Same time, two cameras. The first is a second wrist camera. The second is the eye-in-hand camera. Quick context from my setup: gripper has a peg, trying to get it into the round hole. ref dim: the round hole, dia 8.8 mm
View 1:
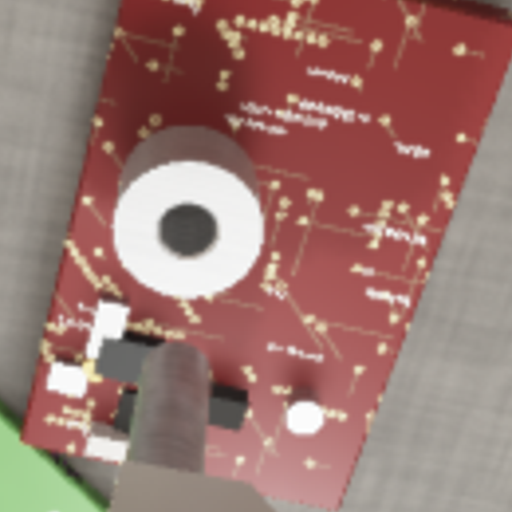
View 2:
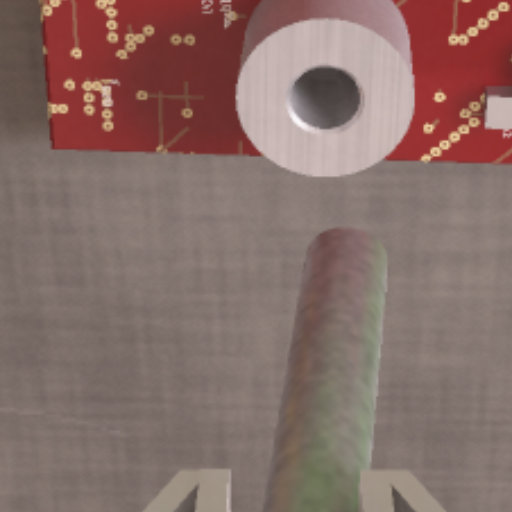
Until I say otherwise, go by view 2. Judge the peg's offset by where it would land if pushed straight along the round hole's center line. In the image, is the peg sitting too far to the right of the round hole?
Yes
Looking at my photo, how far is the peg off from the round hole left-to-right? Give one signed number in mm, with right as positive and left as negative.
+2.7 mm
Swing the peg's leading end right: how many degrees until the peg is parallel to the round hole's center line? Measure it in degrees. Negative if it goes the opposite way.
-4
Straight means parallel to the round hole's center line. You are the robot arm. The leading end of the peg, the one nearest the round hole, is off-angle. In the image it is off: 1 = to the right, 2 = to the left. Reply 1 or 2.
1
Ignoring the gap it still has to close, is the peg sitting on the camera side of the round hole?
No
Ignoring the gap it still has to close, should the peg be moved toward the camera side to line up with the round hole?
Yes
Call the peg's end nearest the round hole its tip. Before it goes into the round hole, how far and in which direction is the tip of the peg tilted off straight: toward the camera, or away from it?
4° toward the camera
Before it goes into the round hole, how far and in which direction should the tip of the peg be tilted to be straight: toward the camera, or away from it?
4° away from the camera
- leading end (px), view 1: (176, 372)
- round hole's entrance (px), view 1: (187, 231)
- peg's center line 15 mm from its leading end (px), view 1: (168, 436)
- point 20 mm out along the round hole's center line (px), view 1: (187, 297)
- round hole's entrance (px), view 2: (325, 100)
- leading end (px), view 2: (346, 260)
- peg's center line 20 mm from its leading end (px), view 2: (329, 396)
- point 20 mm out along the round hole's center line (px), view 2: (322, 182)
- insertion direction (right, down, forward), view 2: [0.04, -0.48, 0.88]
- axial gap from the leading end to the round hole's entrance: 34.5 mm
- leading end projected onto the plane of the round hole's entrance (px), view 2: (346, 105)
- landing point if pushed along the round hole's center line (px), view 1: (179, 246)
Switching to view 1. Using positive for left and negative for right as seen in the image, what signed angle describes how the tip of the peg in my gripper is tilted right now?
-3°
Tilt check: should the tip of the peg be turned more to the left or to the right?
left
